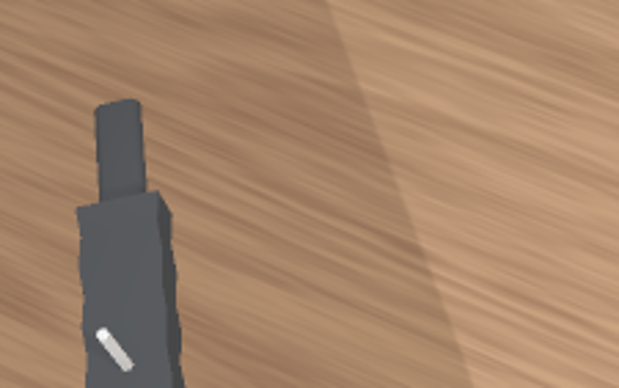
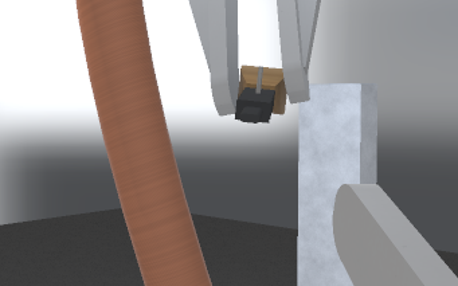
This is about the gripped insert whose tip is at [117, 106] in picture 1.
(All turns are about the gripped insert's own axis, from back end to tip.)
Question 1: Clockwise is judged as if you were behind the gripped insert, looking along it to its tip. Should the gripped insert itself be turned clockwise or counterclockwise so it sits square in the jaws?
Clockwise

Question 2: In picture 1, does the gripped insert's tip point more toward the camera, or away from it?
Away

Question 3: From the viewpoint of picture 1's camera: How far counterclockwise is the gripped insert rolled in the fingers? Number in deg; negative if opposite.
17
